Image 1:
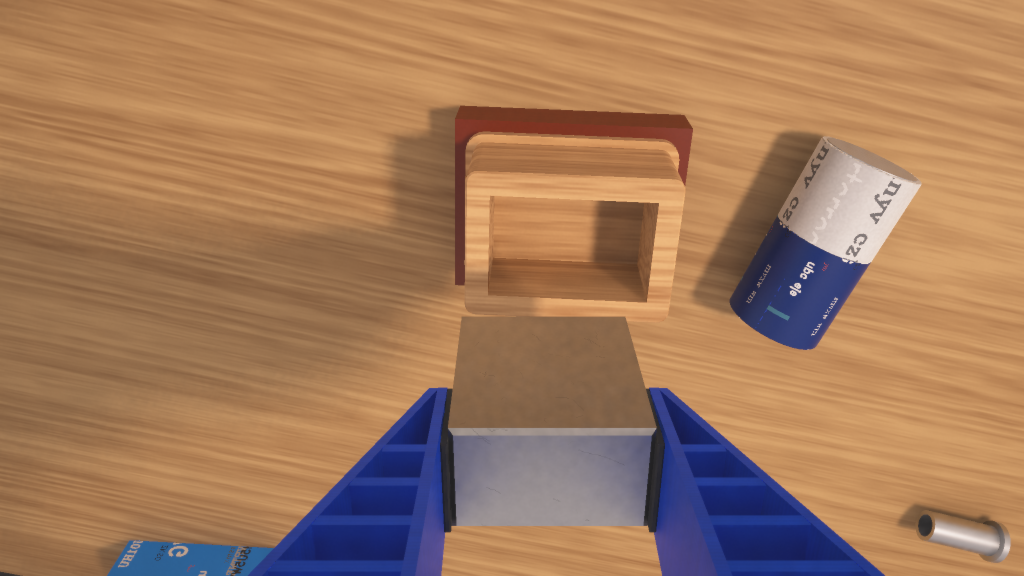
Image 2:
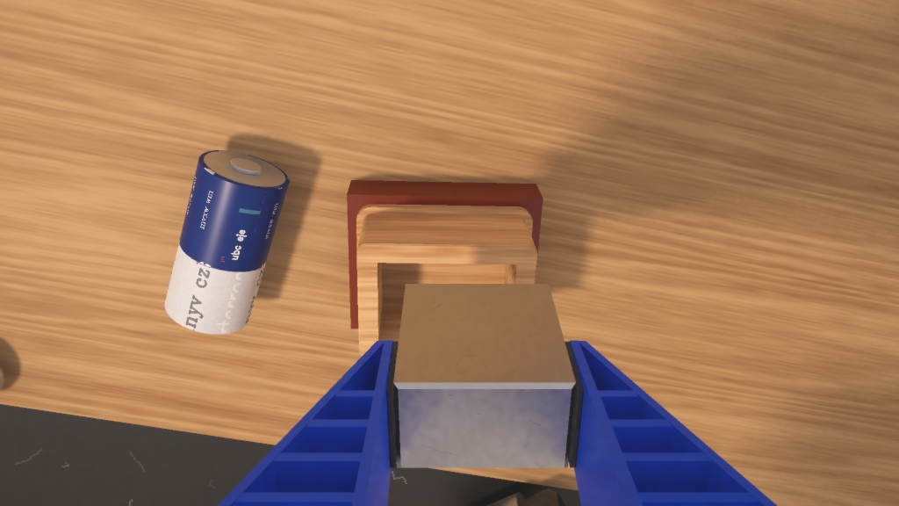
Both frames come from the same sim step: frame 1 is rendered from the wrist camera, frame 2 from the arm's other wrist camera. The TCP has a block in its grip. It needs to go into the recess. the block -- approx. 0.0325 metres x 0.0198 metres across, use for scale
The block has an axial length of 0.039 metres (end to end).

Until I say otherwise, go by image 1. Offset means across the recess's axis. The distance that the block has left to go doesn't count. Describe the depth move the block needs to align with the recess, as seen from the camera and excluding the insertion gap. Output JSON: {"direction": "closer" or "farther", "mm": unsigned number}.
{"direction": "closer", "mm": 11.0}
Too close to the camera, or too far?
Too far.
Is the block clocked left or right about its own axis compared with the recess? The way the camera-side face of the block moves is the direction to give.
left
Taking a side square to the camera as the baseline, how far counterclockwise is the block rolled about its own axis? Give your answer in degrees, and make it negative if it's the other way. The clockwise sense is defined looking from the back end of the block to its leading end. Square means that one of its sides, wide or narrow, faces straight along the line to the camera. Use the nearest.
-4.4
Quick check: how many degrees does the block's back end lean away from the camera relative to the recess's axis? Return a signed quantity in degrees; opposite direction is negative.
-1.2
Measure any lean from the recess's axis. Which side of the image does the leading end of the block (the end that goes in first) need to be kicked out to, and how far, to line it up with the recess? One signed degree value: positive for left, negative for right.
-2.2°
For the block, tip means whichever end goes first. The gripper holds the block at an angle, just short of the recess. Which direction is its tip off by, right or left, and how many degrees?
Left, 2.2 degrees
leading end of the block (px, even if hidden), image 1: (542, 357)
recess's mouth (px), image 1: (570, 250)
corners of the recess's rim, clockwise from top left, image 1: (489, 195), (659, 203), (646, 302), (487, 295)
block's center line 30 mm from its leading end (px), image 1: (548, 447)
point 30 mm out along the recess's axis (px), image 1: (575, 313)
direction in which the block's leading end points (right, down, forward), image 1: [0.00, -0.43, 0.90]
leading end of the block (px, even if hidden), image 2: (476, 319)
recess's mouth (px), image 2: (446, 304)
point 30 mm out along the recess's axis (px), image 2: (450, 364)
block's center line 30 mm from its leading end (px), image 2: (481, 399)
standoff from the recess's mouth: 28.4 mm
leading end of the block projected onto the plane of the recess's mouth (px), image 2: (468, 267)
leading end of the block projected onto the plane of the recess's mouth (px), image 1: (542, 294)
